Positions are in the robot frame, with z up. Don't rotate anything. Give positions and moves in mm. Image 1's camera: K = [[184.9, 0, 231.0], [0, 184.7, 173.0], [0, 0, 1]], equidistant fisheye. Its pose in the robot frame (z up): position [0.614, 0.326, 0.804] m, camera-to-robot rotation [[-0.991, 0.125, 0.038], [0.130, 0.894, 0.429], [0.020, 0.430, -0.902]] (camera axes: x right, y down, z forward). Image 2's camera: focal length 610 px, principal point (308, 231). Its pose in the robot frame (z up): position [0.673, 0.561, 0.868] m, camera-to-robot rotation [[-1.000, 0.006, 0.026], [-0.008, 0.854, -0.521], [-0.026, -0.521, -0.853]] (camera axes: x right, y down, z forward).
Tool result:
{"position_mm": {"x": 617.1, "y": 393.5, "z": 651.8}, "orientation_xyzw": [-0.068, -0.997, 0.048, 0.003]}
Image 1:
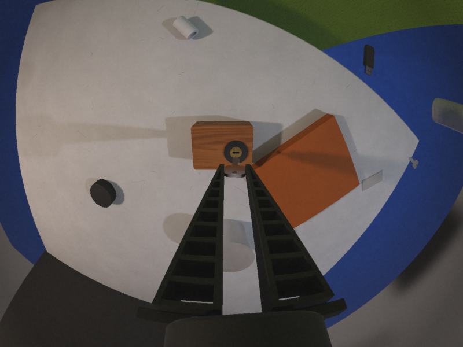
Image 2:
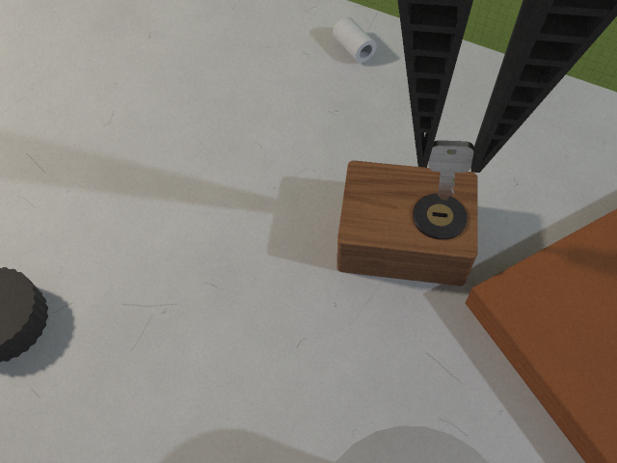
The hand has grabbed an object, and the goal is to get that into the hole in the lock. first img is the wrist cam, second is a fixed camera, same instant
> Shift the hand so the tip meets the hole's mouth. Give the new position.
{"x": 617.0, "y": 392.9, "z": 636.3}
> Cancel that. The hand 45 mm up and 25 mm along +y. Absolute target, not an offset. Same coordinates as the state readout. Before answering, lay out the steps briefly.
Now at {"x": 617.1, "y": 393.5, "z": 651.8}
Move by {"x": 0.0, "y": 25.0, "z": 45.0}
x: 617.1 + 0.0 = 617.1
y: 393.5 + 25.0 = 418.5
z: 651.8 + 45.0 = 696.8
Final answer: {"x": 617.1, "y": 418.5, "z": 696.8}
